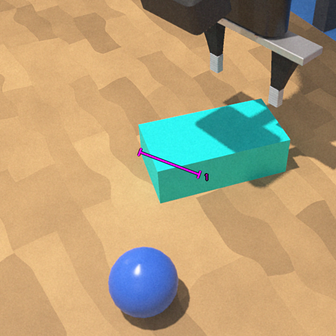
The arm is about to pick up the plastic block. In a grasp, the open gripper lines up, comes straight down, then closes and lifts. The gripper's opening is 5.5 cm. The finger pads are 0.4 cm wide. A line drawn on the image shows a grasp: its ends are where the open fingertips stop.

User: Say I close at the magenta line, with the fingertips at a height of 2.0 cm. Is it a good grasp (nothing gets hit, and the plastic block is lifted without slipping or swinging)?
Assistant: No.
